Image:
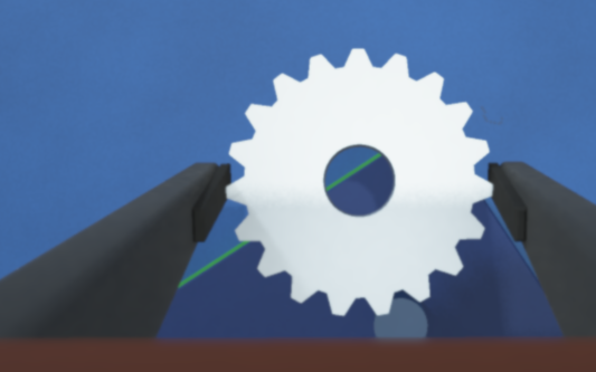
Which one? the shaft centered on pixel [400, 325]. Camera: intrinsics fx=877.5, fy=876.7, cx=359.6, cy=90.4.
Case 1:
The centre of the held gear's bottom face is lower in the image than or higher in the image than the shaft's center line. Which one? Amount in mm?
25.5 mm higher
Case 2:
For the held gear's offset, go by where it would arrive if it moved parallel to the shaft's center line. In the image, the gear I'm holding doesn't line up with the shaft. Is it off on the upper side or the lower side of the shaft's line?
upper
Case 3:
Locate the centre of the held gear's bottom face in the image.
(359, 181)
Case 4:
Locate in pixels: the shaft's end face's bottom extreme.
(400, 353)
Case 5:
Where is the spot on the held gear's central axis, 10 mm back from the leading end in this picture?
(359, 180)
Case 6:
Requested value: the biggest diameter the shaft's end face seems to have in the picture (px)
55
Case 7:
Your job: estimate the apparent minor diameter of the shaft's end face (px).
53
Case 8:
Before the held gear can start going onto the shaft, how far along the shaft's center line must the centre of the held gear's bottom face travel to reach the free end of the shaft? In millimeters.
Hard to tell when looking along the axis: about 4 to 21 mm. A side view would help.
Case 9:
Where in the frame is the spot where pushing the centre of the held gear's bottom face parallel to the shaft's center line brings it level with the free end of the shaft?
(360, 181)
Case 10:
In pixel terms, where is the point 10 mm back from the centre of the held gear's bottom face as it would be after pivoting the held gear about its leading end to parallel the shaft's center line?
(357, 179)
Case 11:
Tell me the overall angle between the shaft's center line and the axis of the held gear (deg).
2
